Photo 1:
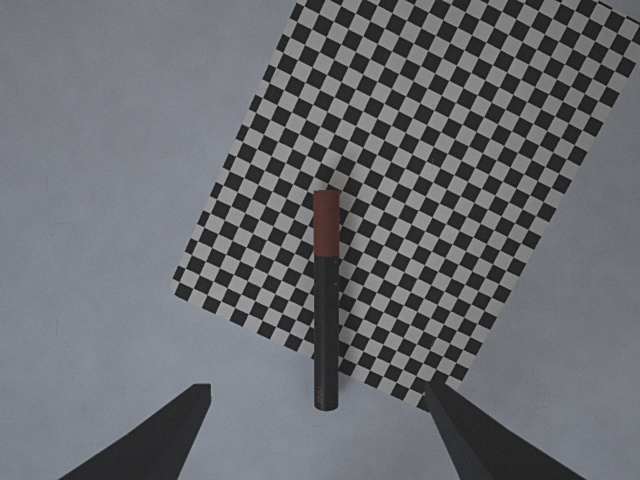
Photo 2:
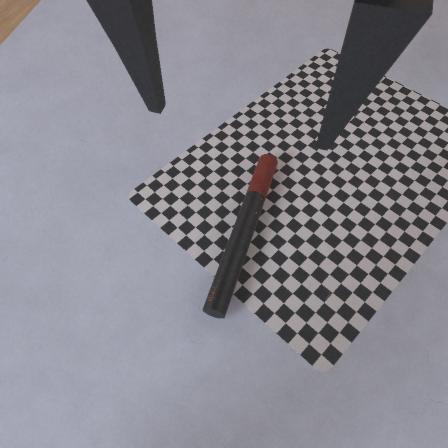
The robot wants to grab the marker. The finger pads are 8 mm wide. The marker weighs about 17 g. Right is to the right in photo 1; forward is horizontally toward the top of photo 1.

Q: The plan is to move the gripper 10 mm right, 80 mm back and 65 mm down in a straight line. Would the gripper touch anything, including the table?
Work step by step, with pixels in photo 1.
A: Path of the gripper's tip: (317, 391) to (335, 472)
Height above the table: 116 mm to 51 mm
Nothing is in the way.
Answer: No
